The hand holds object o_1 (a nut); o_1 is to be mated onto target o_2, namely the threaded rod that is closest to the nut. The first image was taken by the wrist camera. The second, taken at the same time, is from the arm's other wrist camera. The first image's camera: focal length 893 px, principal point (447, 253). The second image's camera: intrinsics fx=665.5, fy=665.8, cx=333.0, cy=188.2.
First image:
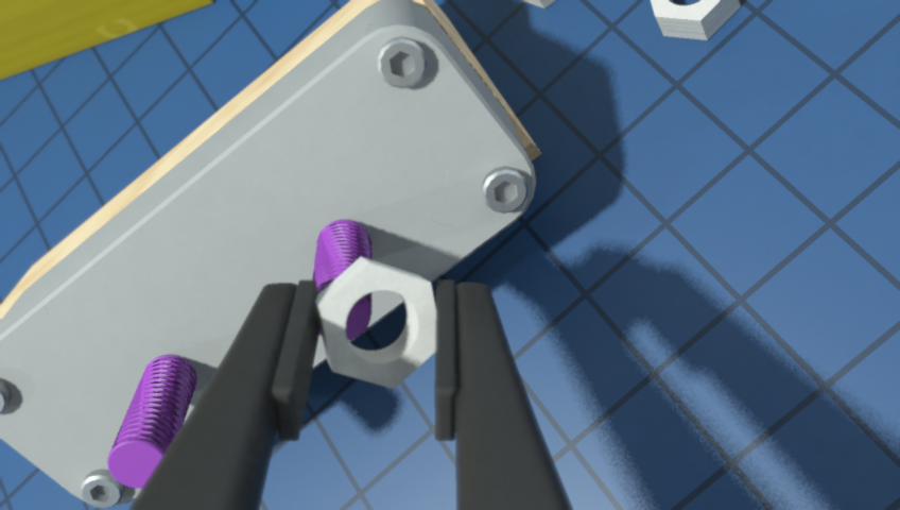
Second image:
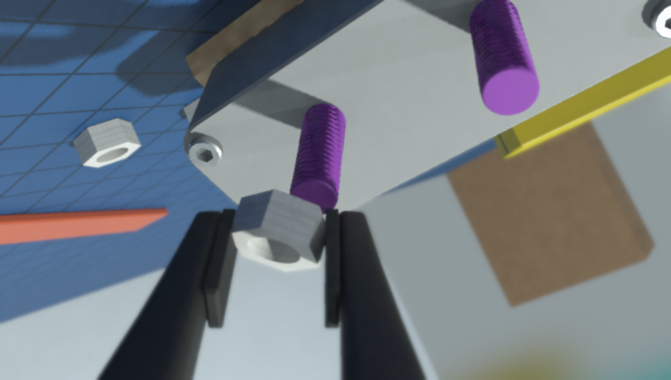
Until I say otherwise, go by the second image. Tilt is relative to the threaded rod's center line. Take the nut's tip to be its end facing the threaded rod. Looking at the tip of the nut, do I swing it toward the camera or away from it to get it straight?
Away
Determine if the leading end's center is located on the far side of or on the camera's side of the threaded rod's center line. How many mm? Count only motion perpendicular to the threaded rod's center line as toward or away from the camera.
far side, 1.6 mm
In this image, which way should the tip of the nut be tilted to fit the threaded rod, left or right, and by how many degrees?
Left, 7 degrees
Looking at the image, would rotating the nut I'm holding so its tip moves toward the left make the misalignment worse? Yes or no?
No
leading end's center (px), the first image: (372, 316)
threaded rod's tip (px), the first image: (339, 315)
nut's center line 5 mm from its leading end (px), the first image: (379, 323)
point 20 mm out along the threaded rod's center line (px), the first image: (333, 408)
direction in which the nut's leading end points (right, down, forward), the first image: [-0.24, -0.10, 0.97]
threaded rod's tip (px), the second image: (313, 199)
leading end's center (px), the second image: (286, 212)
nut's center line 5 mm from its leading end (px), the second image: (277, 240)
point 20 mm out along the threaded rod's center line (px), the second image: (298, 296)
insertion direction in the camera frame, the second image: [0.08, -0.65, 0.75]
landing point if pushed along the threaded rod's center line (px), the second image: (288, 202)
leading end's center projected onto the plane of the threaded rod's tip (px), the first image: (372, 307)
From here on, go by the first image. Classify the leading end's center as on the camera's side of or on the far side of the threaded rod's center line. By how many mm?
camera's side, 1.3 mm
